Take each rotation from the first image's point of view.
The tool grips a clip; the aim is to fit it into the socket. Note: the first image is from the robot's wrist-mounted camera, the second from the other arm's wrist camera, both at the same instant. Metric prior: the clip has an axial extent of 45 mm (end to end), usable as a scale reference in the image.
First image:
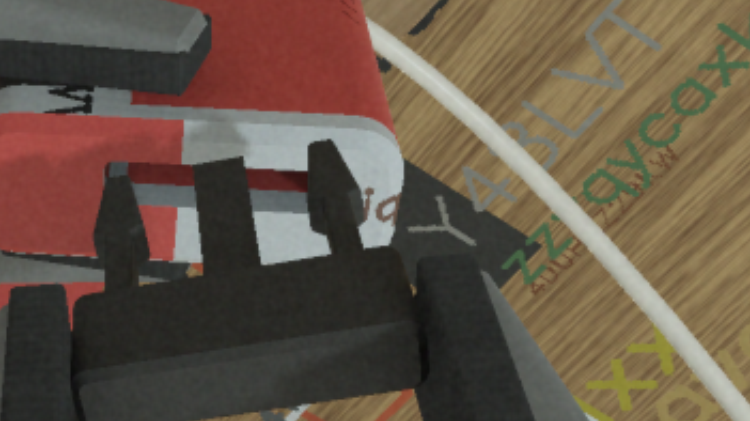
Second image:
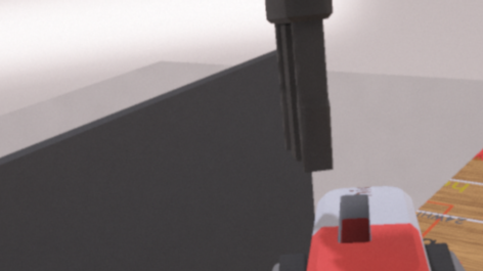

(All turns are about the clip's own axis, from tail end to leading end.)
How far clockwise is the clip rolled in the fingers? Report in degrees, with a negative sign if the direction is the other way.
-6
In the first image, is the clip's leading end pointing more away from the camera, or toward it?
away
